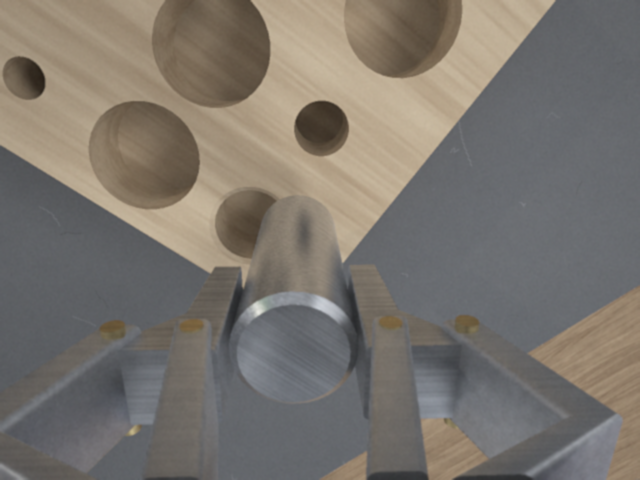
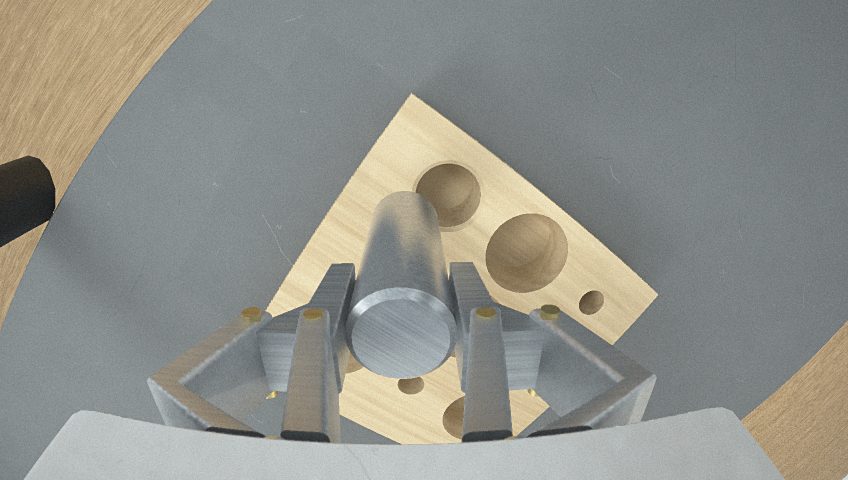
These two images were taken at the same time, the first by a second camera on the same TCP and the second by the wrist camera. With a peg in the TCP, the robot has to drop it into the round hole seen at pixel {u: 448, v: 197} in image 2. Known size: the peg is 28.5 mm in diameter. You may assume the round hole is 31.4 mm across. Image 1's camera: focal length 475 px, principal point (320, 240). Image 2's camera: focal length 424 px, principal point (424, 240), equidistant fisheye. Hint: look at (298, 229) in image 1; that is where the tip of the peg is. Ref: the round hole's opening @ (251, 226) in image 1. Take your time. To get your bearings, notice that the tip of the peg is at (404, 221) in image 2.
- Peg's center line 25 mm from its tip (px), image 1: (297, 252)
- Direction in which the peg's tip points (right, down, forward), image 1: [-0.03, -0.33, 0.94]
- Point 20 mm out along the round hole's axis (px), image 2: (452, 209)
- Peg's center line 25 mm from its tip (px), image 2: (404, 244)
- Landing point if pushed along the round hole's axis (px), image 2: (405, 208)
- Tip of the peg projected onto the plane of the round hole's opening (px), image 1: (298, 214)
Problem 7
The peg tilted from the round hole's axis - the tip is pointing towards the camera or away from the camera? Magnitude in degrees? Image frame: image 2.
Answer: 1° towards
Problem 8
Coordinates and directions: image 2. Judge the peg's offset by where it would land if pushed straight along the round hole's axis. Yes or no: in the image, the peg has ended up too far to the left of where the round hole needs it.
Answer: Yes
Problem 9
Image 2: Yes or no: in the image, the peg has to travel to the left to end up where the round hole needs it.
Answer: No
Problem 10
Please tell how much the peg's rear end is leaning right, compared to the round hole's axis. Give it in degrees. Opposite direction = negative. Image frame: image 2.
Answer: 0
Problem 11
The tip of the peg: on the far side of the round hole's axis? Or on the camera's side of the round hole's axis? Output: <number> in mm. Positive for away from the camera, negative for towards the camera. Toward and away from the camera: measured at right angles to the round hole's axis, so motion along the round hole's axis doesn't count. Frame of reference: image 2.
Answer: 2.7
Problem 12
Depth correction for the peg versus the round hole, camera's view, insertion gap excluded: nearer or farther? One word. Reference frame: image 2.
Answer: nearer
